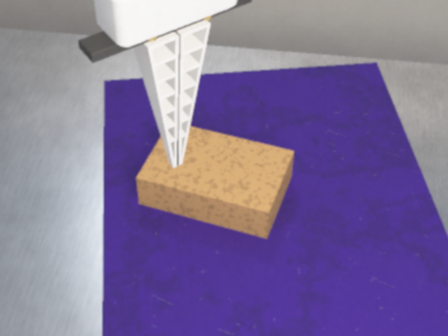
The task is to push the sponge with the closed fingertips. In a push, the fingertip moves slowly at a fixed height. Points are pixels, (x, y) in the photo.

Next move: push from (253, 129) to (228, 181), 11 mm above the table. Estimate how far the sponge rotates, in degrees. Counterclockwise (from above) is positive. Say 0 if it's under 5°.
-16
